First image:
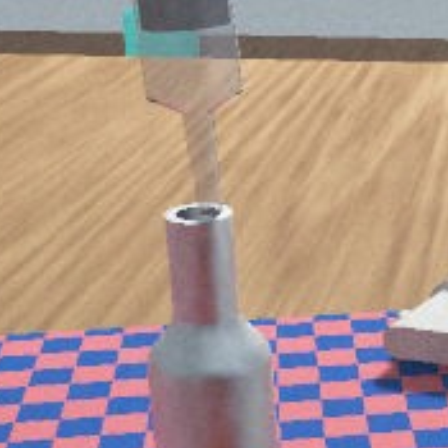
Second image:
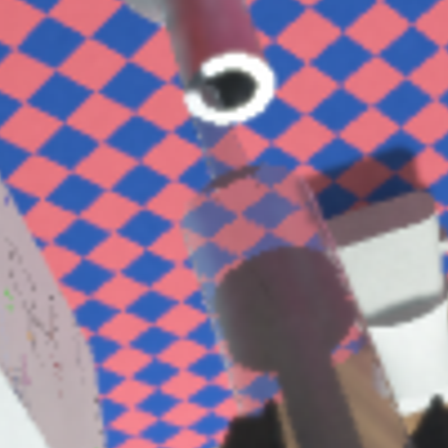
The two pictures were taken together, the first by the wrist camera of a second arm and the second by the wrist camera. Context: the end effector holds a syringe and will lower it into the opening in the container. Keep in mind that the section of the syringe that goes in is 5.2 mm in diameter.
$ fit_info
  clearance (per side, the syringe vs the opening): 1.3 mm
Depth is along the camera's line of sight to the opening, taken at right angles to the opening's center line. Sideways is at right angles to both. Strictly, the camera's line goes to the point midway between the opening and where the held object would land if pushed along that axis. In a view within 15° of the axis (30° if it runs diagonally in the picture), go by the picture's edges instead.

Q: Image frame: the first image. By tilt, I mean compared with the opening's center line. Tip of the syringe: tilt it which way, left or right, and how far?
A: 2.9° to the left

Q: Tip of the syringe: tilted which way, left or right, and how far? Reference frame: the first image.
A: 2.9° to the right

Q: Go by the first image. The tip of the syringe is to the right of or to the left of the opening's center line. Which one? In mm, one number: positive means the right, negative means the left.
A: 2

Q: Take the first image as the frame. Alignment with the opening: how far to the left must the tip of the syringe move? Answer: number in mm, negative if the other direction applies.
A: 2

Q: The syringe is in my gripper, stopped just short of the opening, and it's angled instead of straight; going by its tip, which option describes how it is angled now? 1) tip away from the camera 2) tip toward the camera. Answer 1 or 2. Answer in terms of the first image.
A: 2

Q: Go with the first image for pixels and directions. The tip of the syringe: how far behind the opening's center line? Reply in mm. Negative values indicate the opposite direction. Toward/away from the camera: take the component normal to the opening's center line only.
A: -3

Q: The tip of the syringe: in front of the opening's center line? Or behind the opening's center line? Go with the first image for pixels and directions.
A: In front

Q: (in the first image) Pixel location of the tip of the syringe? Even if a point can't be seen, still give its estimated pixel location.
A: (210, 211)

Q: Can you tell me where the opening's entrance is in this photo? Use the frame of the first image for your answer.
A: (198, 213)

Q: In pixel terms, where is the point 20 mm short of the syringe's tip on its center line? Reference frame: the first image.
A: (195, 96)

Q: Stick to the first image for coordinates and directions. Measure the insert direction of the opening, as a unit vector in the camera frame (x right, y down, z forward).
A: [-0.02, 0.94, 0.35]

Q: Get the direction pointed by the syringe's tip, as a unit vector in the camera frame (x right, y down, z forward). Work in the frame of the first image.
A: [0.05, 0.95, 0.31]

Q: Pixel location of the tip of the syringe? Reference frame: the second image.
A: (200, 96)

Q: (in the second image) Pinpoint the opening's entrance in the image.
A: (229, 90)

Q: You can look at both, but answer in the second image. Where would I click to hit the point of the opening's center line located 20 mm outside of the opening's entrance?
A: (264, 205)

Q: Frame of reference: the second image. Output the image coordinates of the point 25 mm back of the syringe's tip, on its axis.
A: (258, 242)

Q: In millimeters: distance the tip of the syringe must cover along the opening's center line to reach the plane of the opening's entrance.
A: 1 mm

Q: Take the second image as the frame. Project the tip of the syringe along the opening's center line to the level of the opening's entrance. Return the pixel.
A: (199, 89)

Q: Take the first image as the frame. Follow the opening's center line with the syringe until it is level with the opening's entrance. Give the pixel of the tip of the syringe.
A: (211, 218)
